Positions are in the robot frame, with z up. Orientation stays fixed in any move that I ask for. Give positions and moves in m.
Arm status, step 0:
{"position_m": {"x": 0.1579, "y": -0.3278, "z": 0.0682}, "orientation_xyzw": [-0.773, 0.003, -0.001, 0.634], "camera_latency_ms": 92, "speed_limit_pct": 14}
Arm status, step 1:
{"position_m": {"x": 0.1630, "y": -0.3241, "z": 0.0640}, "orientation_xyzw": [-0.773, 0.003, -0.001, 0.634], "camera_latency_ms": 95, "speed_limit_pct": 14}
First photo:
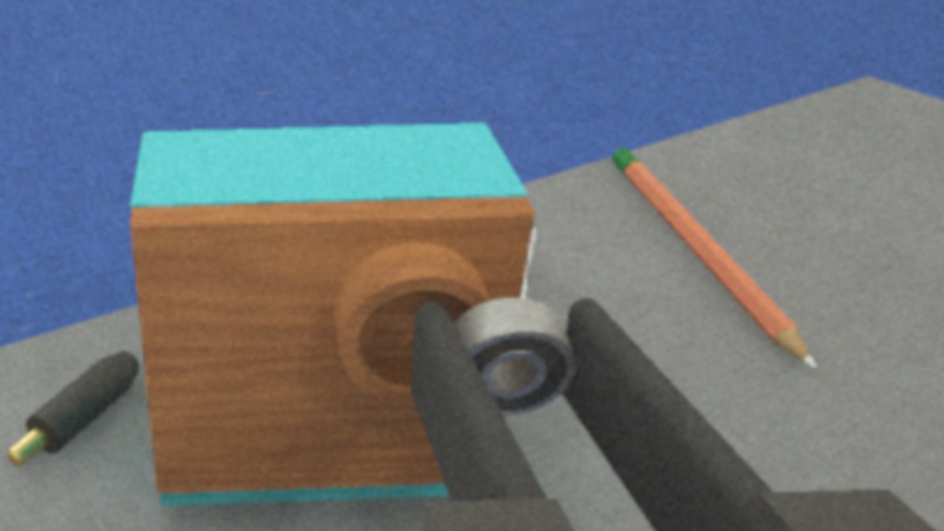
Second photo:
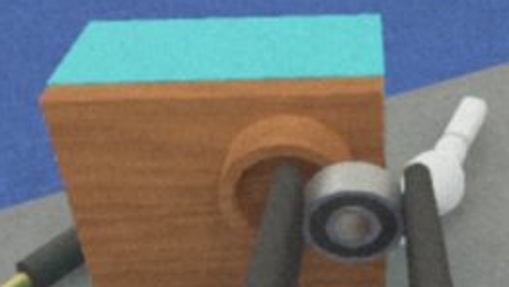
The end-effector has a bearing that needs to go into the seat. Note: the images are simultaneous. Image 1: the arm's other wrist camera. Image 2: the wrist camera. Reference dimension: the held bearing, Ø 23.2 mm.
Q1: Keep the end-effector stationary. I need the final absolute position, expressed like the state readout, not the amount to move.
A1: {"x": 0.1630, "y": -0.3241, "z": 0.0640}
